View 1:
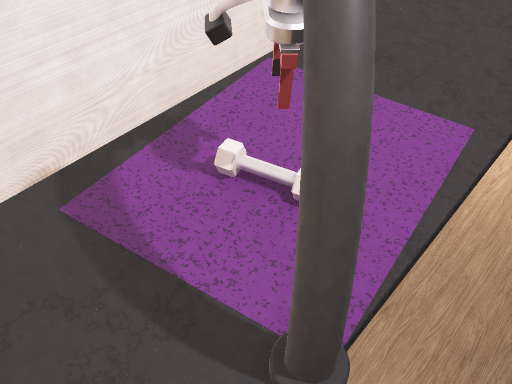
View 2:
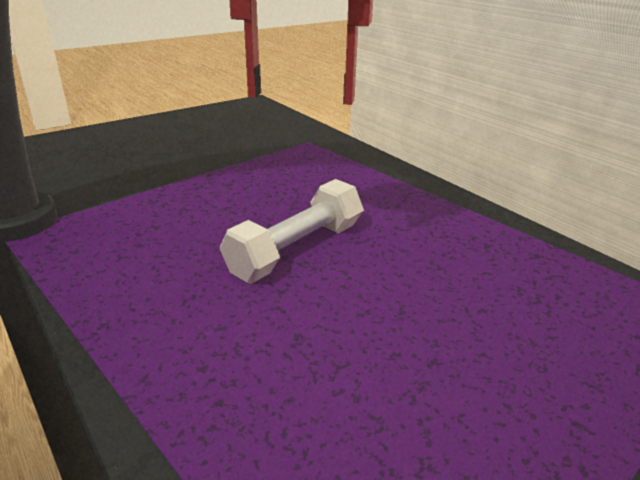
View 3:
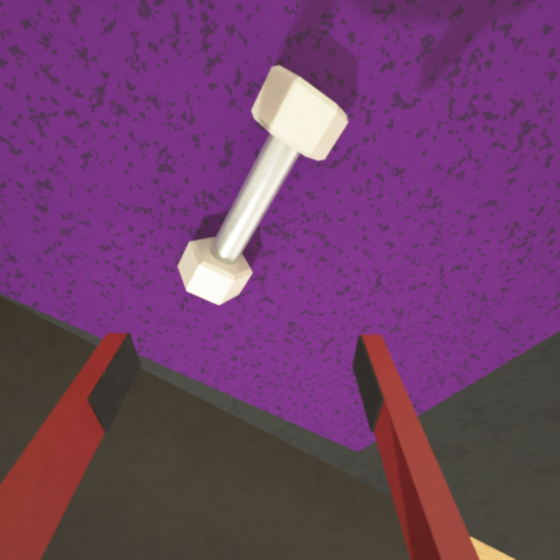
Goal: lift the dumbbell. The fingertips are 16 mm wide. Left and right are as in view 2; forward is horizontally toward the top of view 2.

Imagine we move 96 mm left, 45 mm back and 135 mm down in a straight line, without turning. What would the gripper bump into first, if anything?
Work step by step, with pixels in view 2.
Path of the gripper's tip: (301, 98) to (199, 250)
Height above the table: 164 mm to 29 mm
After 146 mm, a finger hits the dumbbell at (256, 230).
Answer: The dumbbell
